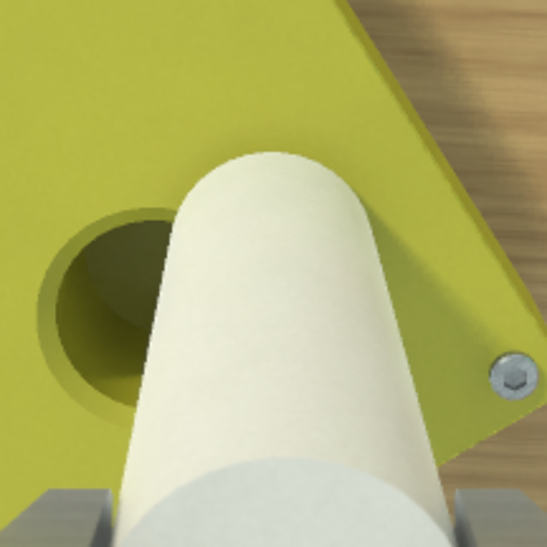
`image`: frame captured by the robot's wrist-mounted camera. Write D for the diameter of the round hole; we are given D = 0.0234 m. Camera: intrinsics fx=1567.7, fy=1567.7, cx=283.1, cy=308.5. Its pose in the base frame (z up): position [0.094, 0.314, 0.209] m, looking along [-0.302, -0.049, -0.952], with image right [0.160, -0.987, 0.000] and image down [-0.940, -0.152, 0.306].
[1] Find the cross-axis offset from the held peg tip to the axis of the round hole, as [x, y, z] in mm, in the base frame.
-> [-10.9, 12.0, 0.0]
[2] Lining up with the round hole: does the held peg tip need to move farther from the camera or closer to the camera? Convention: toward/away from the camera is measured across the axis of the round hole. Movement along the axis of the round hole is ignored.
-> farther
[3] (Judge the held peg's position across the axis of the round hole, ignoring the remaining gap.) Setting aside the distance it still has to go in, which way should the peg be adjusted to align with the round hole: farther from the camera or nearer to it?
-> Farther
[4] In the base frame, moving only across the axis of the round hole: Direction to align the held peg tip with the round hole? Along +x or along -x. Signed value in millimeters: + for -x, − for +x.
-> 10.9
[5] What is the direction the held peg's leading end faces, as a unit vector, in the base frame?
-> [0.00, 0.02, -1.00]
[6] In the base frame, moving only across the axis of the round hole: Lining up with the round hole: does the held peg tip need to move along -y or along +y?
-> +y
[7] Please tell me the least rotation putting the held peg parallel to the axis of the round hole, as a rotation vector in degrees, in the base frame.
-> [-1, 0, 0]
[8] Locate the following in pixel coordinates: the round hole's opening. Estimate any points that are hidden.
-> (154, 322)
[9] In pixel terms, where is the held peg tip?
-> (271, 252)
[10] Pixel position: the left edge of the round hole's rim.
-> (54, 307)
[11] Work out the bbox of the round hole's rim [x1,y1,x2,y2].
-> [53, 225, 254, 415]
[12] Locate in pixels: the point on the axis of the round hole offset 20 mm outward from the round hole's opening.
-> (139, 383)
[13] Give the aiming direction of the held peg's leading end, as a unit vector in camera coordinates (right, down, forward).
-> [-0.02, -0.31, 0.95]
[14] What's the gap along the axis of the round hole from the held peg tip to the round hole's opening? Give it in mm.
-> 1.5 mm
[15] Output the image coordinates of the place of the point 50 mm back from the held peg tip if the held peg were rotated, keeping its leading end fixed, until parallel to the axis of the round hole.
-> (267, 416)
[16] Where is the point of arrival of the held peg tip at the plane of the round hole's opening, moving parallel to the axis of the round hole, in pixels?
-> (271, 248)
